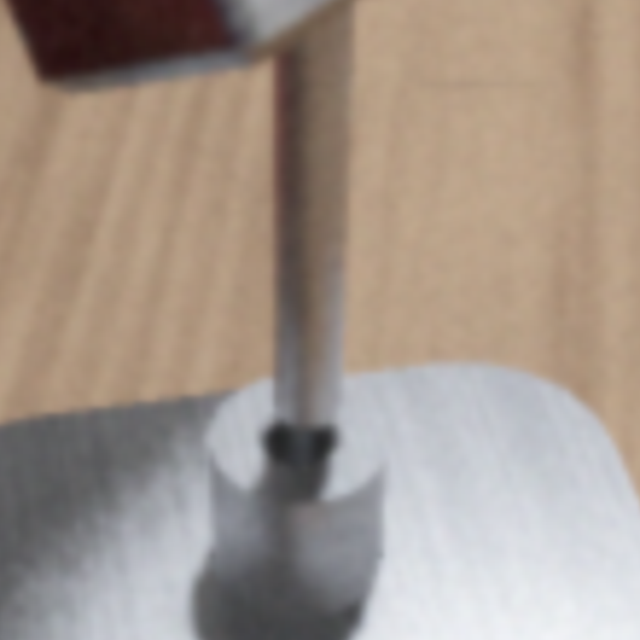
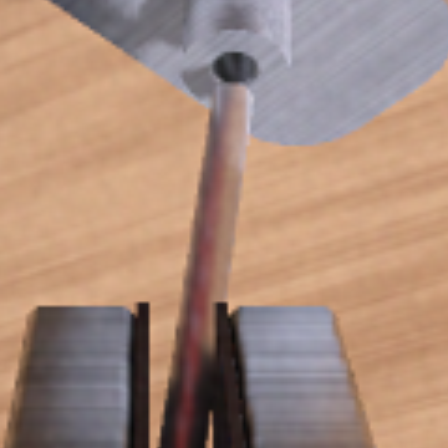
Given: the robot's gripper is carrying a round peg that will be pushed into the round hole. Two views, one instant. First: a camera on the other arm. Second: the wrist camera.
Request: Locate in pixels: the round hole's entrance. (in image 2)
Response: [234, 70]

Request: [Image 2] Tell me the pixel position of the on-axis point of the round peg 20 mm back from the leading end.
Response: [209, 263]

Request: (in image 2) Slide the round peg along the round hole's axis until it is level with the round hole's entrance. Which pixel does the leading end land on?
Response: [233, 74]

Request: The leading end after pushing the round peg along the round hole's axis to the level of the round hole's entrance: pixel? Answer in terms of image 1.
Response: [306, 441]

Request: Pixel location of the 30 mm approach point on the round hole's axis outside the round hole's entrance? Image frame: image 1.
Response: [307, 15]

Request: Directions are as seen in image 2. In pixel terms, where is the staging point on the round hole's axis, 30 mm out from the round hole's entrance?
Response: [223, 314]

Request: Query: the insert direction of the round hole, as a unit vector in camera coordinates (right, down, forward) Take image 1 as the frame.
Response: [0.00, 0.78, 0.62]

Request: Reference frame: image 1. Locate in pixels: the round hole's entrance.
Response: [299, 436]

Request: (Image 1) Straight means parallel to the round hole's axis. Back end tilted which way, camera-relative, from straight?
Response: Toward the camera.

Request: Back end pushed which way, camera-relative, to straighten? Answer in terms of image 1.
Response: Away from the camera.

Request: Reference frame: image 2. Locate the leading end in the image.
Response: [232, 97]

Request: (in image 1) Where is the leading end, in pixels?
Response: [307, 401]

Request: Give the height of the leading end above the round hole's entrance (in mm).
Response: 3.2

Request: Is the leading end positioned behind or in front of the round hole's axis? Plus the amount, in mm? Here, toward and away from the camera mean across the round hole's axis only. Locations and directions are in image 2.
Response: 0.6 mm behind
